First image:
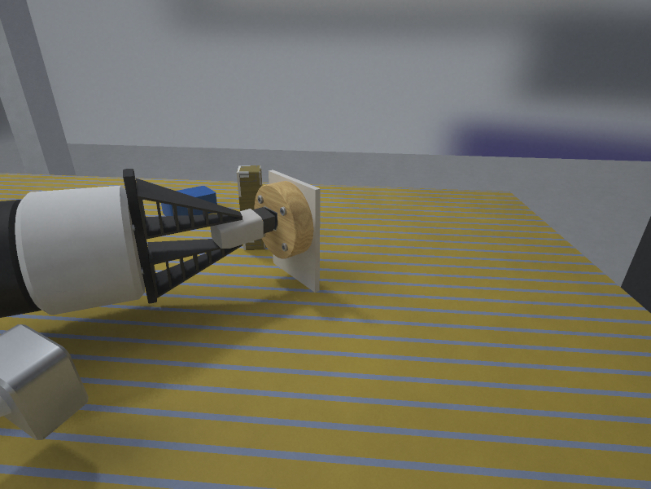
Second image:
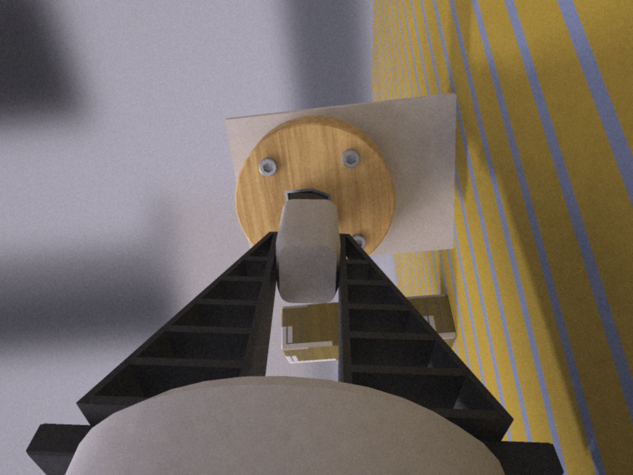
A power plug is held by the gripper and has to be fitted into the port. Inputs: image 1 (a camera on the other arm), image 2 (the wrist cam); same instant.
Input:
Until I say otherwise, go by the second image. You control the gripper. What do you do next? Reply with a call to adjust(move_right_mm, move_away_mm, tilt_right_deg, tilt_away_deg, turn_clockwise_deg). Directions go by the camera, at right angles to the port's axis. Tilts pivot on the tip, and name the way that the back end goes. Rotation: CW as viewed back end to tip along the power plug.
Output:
adjust(0.0, 0.0, -2, 0, -7)
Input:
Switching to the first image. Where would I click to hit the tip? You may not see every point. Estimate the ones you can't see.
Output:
[269, 219]
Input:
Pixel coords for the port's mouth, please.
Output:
[270, 218]
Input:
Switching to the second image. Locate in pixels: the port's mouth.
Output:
[310, 214]
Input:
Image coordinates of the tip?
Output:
[310, 215]
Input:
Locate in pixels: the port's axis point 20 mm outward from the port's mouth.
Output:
[307, 236]
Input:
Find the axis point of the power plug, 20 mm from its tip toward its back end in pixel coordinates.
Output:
[309, 238]
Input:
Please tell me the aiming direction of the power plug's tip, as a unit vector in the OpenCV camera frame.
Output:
[0.00, -0.42, 0.91]
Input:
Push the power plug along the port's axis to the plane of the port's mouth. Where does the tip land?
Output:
[310, 214]
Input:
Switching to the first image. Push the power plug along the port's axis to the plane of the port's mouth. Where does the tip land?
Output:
[270, 219]
